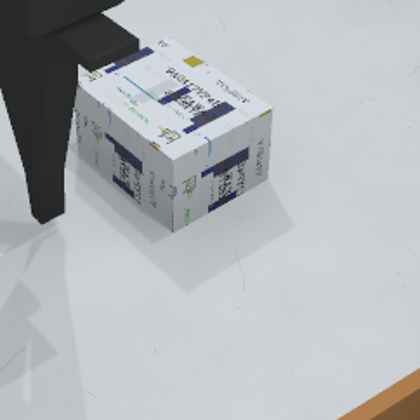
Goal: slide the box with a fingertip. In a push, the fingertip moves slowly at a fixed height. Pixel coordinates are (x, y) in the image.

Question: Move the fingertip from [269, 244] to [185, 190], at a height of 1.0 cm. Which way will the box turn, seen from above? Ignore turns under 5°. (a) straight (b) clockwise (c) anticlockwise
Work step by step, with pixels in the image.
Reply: In the image, it goes mostly left.
The center of mass is at [171, 130]. Projected to the push's height, it's at [171, 149].
The push's line passes below the center of mass.
Pushing left, below the center of mass, turns it clockwise.
Answer: b
